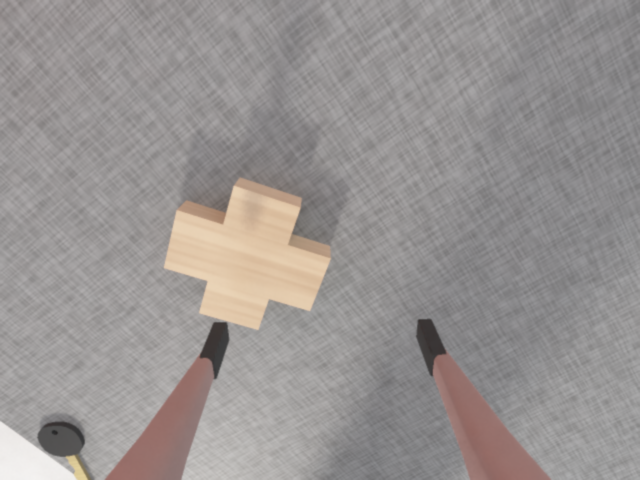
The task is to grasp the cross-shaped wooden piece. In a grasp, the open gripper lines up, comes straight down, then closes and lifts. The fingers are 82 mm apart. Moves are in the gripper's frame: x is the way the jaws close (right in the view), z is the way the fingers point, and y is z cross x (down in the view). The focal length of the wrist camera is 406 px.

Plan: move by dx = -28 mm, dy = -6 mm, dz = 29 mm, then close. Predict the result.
It's held firmly, and lifts cleanly.
